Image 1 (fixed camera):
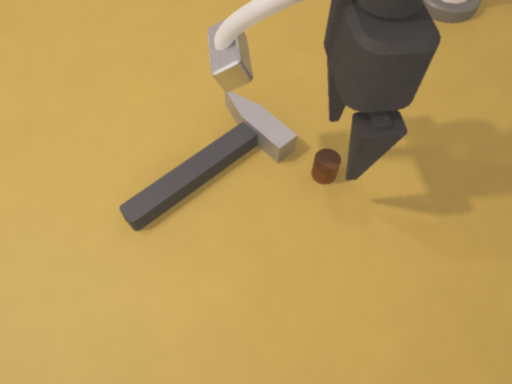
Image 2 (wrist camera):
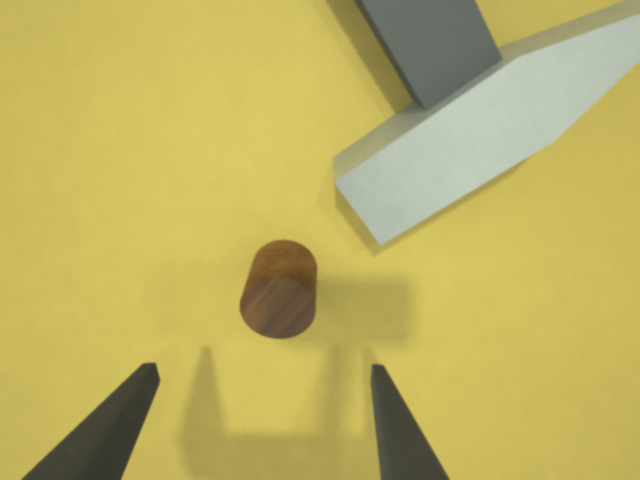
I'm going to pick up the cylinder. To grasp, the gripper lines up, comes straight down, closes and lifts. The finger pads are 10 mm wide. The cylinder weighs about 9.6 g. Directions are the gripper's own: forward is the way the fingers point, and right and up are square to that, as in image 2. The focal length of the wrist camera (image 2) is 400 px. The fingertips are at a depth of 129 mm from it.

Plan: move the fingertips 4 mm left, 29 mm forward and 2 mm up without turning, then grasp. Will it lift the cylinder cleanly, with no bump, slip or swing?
Yes
